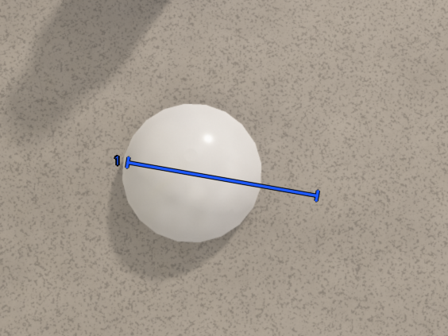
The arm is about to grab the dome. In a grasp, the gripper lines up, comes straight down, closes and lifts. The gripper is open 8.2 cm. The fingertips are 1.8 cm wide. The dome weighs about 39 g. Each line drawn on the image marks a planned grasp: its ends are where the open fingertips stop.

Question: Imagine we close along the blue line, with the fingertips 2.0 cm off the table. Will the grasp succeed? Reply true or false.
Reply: false
